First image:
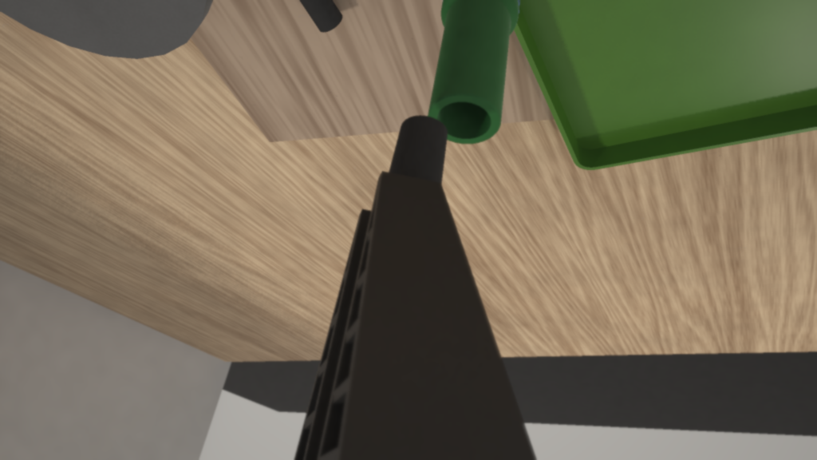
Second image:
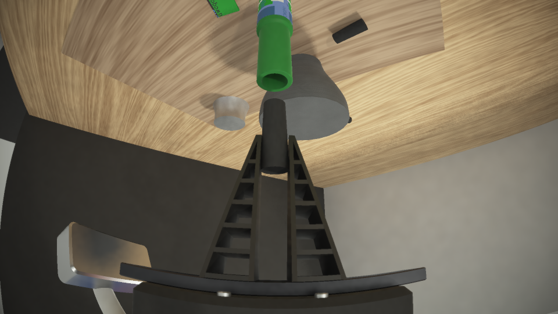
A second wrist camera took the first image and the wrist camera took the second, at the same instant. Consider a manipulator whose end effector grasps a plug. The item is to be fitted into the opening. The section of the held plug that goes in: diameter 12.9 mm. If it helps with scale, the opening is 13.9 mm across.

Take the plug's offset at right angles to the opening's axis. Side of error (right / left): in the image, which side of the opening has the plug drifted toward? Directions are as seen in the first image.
Left
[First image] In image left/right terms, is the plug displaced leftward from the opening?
Yes
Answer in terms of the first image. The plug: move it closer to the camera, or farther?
Farther
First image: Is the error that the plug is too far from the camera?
No
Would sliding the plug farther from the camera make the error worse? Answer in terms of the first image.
No
